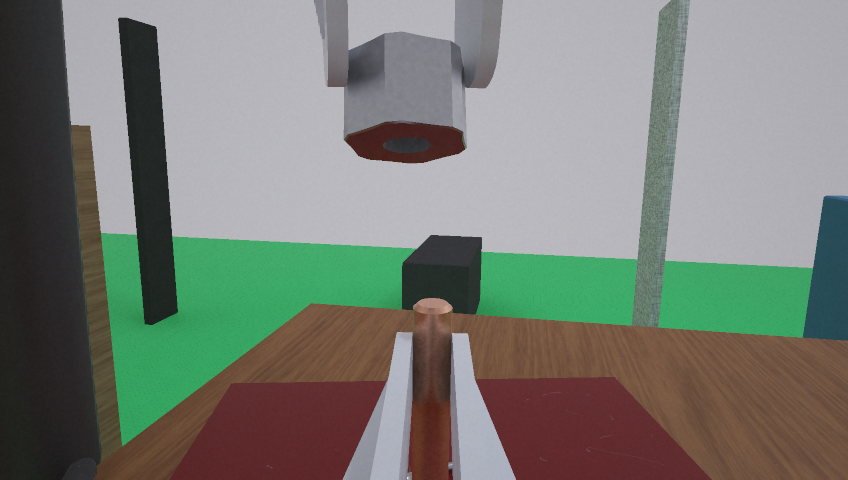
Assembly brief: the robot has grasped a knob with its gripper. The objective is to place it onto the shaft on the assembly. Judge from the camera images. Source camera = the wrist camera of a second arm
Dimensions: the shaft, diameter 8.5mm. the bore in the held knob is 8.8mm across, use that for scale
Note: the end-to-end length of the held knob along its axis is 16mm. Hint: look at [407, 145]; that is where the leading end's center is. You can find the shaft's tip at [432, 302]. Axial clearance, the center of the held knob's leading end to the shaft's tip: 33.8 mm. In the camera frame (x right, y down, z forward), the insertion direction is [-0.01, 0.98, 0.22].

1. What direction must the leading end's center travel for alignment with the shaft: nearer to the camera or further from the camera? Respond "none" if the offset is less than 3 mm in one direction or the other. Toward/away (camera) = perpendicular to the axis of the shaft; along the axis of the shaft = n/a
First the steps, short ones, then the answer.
Leading end at [407, 145], shaft at [432, 302]
Gap along the axis ≈ 33.8 mm
Pushed straight on, it lands at [406, 319]
Its miss has a component of 16.3 px nearer to the camera
Scale that way ≈ 1.69 px/mm
Offset = 16.3 / 1.69 = 9.6 mm
Final answer: further
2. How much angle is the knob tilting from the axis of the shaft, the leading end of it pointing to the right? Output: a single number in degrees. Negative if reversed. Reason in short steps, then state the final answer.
Leading end at [407, 145]
10 mm back along its center line: [406, 94]
If it were straight, that would be at [407, 89]
The difference has a component of 1.5 px to the left
At about 5.46 px/mm, that's 1.5 / 5.46 = 0.3 mm
Its tail end leans asin(0.3 / 10) = 2° that way, so its leading end points to the right
Final answer: 2
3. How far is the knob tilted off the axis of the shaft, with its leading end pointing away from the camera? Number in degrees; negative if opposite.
-22
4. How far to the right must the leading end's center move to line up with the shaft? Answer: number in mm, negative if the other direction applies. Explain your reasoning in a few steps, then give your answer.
Leading end at [407, 145], shaft at [432, 302]
Gap along the axis ≈ 33.8 mm
Pushed straight on, it lands at [406, 319]
Its miss has a component of 26.3 px to the left
Scale that way ≈ 4.85 px/mm
Offset = 26.3 / 4.85 = 5.4 mm
Final answer: 5.4
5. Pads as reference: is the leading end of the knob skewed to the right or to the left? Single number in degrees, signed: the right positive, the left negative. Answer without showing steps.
-4
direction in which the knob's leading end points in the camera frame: [0.02, 0.99, -0.16]
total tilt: 22 deg
